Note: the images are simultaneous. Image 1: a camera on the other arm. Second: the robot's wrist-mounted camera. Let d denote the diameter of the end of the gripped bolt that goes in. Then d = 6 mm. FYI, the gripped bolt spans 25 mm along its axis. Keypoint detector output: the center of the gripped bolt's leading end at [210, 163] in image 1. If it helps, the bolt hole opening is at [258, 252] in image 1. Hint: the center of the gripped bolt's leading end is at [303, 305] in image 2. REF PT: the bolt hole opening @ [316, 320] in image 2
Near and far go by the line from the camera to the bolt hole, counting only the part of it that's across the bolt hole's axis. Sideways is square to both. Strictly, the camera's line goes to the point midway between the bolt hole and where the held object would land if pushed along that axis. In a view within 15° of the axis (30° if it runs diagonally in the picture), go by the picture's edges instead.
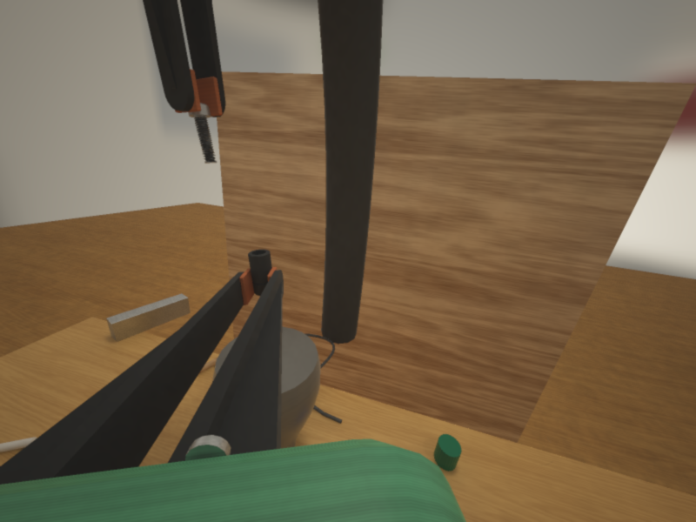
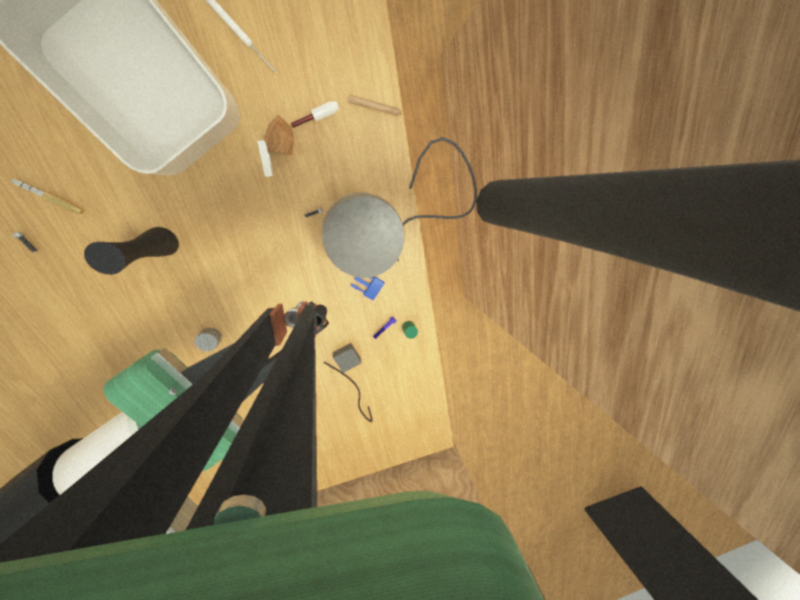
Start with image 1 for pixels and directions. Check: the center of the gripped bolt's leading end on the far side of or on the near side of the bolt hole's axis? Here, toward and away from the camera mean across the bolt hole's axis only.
Far side
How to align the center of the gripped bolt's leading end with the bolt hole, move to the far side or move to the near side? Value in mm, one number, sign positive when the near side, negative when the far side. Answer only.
19.4
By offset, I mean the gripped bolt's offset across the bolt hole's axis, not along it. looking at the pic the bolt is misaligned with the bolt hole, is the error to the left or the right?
to the left
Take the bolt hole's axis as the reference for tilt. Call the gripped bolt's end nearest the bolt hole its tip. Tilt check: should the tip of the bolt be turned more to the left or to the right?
left
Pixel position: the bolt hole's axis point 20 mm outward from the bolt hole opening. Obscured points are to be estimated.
[253, 214]
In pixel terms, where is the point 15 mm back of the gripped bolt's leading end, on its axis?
[203, 129]
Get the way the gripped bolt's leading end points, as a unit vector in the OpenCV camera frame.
[0.05, 0.93, 0.35]
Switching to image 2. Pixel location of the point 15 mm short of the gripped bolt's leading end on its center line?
[298, 313]
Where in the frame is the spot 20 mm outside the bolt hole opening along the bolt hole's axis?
[312, 331]
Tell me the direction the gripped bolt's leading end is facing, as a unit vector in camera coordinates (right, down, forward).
[-0.14, -0.23, 0.96]
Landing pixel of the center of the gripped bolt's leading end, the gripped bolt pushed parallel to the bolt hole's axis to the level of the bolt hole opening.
[314, 287]
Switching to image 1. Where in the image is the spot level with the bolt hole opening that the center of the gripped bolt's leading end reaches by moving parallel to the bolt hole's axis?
[227, 246]
